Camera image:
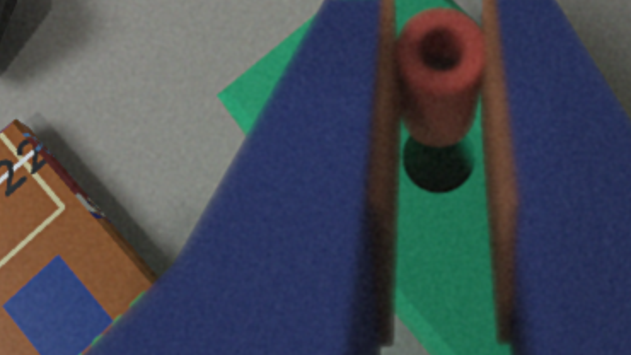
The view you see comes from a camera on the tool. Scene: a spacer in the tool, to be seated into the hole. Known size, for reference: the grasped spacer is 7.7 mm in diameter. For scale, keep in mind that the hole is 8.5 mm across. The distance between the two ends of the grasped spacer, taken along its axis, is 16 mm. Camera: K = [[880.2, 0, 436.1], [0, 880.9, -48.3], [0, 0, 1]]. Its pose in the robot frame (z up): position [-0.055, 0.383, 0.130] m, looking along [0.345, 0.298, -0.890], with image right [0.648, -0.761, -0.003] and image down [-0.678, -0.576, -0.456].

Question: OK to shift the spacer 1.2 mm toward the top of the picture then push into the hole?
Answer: No. That move goes the wrong way. Shift the spacer 1.2 mm toward the bottom of the picture. Then slide it straight in.
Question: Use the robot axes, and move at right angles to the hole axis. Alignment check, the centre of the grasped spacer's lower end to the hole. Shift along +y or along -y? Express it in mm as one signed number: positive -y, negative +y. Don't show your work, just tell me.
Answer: 0.8
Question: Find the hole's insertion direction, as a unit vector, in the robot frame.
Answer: [0.00, 0.00, -1.00]
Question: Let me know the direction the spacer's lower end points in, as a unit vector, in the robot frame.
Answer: [-0.02, 0.01, -1.00]
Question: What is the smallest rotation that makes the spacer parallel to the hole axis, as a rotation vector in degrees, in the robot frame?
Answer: [-1, -1, 0]
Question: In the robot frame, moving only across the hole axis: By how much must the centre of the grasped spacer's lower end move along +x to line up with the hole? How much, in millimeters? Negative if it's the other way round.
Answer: -0.9
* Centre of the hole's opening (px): [438, 156]
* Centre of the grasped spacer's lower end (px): [438, 108]
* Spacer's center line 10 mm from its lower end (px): [440, 74]
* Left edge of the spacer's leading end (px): [399, 108]
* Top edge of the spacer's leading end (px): [438, 72]
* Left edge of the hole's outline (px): [402, 156]
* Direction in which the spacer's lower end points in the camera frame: [-0.02, 0.46, 0.89]
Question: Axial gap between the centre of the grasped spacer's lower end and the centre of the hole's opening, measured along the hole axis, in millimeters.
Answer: Can't tell exactly from nearly end-on: about 10 to 21 mm. A side view would help.
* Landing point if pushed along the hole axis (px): [438, 145]
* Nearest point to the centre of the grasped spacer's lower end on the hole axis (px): [438, 120]
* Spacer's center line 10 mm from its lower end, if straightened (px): [437, 75]
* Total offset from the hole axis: 1.2 mm
